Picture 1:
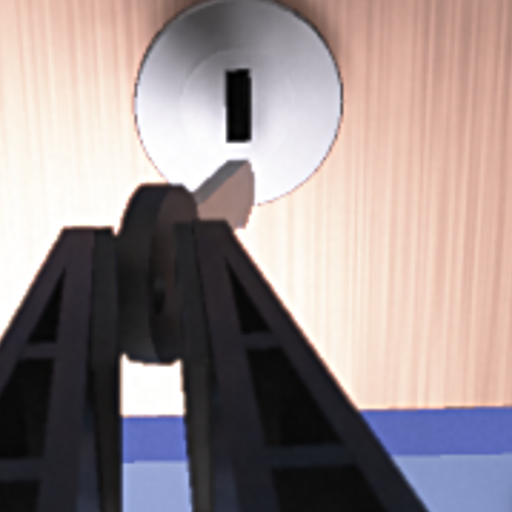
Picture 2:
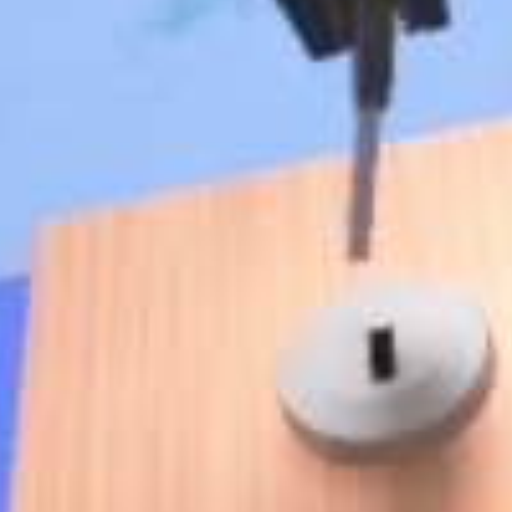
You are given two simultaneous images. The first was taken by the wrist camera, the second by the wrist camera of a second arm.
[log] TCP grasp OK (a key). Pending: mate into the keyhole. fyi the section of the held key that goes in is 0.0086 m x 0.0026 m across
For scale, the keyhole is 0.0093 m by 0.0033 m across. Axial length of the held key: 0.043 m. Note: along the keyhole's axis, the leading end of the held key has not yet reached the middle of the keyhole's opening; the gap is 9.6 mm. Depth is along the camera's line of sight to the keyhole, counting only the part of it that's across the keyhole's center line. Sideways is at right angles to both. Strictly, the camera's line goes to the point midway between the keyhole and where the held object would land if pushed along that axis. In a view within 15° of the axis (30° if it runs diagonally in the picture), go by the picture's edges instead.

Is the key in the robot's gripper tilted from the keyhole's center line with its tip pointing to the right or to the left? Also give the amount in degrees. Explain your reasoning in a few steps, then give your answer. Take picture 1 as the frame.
Tip at (245, 187)
30 mm back along its center line: (172, 261)
If it were straight, that would be at (257, 262)
The difference has a component of 84.6 px to the left
At about 9.83 px/mm, that's 84.6 / 9.83 = 8.6 mm
Its rear end leans asin(8.6 / 30) = 17° that way, so its tip points to the right
=> 17° right

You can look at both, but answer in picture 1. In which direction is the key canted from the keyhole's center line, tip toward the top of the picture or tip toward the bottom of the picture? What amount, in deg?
1° up

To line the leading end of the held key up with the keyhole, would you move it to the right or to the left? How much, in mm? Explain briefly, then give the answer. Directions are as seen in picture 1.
Tip at (245, 187), keyhole at (238, 106)
Gap along the axis ≈ 9.6 mm
Pushed straight in, it lands at (243, 168)
Its miss has a component of 6.6 px to the right
Scale that way ≈ 7.78 px/mm
Offset = 6.6 / 7.78 = 0.8 mm
=> 0.8 mm left

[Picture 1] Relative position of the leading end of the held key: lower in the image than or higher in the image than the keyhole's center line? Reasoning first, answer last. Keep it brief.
Tip at (245, 187), keyhole at (238, 106)
Gap along the axis ≈ 9.6 mm
Pushed straight in, it lands at (243, 168)
Its miss has a component of 62.1 px toward the bottom of the picture
Scale that way ≈ 7.73 px/mm
Offset = 62.1 / 7.73 = 8.0 mm
=> lower
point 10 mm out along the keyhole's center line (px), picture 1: (240, 122)
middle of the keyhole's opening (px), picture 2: (382, 354)
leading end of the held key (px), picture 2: (355, 255)
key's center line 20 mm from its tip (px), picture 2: (365, 128)
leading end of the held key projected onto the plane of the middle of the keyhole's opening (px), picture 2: (374, 309)

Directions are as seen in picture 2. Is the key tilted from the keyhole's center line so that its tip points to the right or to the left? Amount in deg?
16° left

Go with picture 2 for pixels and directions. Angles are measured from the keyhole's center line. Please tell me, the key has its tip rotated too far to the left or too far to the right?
Too far to the left.
